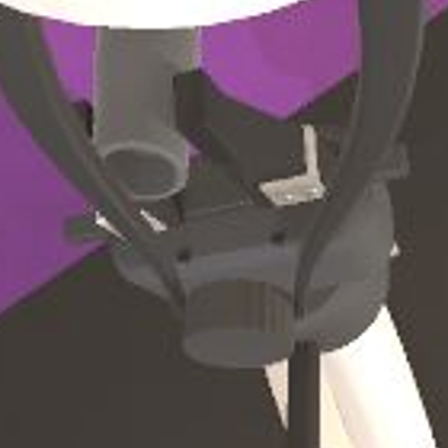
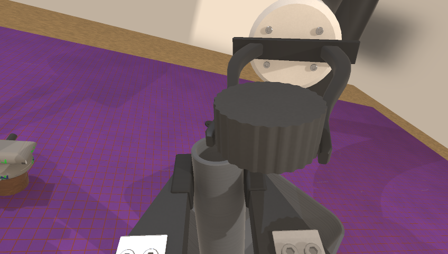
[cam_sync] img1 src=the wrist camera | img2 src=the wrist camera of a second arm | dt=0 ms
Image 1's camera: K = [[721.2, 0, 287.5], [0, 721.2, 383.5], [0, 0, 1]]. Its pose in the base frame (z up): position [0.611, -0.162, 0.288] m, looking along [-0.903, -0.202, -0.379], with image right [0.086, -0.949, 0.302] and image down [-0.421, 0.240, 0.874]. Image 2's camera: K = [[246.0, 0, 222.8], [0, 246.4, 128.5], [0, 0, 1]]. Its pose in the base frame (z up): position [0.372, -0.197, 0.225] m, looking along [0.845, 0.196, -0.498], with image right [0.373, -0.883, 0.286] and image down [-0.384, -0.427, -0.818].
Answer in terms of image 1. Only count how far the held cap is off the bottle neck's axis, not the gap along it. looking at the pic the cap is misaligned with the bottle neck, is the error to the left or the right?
to the right

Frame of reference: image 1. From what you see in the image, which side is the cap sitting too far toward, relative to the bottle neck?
The right

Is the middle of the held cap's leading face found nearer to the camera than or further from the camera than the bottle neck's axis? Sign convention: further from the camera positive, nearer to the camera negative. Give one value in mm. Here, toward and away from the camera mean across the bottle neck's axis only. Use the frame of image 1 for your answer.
+21.8

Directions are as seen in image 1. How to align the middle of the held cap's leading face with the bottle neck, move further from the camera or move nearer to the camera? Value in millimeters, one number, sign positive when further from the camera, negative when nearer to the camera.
-21.8

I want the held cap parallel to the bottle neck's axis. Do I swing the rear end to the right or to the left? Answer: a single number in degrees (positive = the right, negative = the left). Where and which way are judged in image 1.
0.0
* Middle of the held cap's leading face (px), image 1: (239, 304)
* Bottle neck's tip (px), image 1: (138, 173)
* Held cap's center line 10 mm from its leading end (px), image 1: (239, 337)
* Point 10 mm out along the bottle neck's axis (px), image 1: (136, 207)
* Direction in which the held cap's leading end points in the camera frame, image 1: [0.00, -0.94, 0.33]
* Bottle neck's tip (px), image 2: (217, 148)
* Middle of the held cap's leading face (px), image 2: (265, 141)
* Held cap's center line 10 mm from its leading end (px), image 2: (267, 111)
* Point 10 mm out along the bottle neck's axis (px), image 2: (216, 129)
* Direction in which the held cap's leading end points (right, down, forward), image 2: [0.03, 0.86, 0.50]
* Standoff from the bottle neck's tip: 24.3 mm
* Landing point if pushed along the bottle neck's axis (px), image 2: (261, 199)
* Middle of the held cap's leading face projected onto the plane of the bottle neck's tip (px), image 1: (241, 227)
